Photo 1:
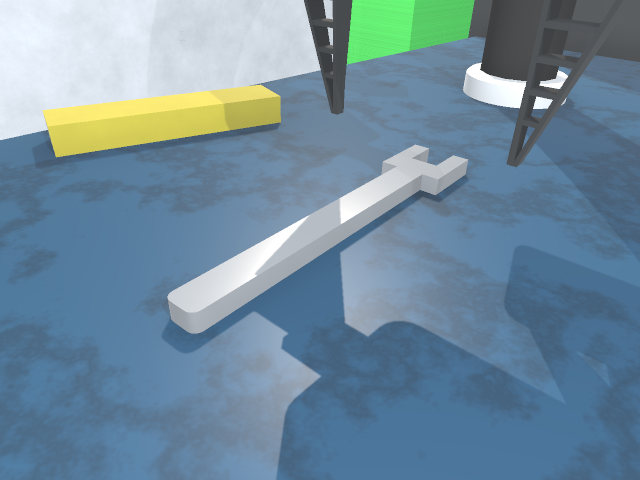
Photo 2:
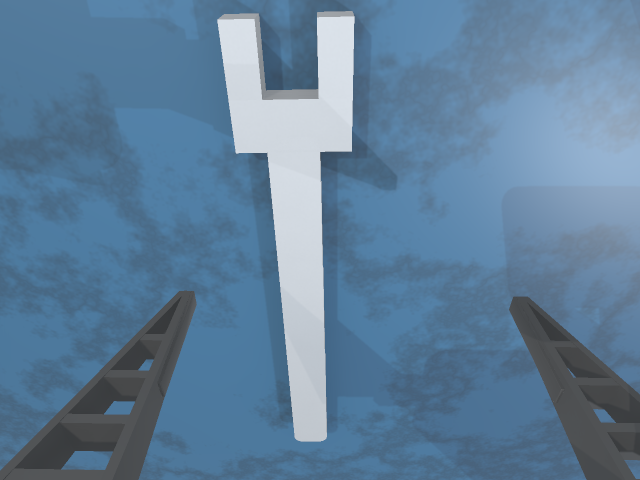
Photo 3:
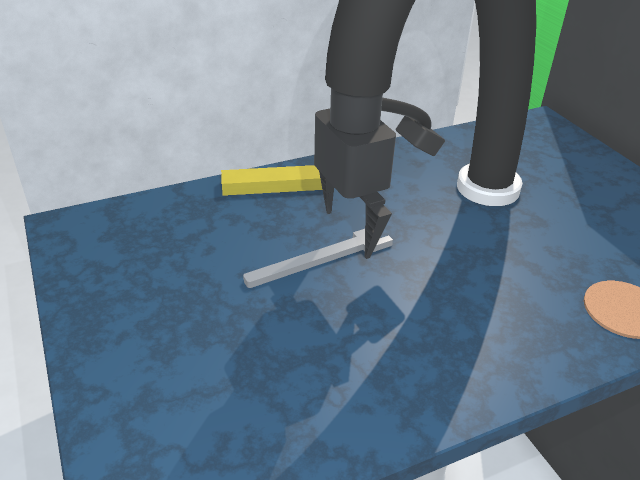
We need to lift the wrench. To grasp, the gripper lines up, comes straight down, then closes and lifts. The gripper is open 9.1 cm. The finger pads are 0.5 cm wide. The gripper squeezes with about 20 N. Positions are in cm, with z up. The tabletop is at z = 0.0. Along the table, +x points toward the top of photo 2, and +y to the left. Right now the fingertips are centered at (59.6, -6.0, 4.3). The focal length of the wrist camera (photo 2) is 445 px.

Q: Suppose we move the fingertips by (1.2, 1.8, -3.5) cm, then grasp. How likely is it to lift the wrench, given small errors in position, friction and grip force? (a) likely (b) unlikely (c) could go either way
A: c

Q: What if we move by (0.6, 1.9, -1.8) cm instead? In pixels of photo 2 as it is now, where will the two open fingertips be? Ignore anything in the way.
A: (145, 244) and (434, 249)

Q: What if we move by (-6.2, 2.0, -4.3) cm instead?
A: (195, 336) and (399, 340)

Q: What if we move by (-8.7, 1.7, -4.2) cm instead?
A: (211, 374) and (401, 377)

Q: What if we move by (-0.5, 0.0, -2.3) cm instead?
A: (214, 261) and (483, 265)

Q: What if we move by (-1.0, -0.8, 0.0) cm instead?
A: (227, 323) and (529, 328)
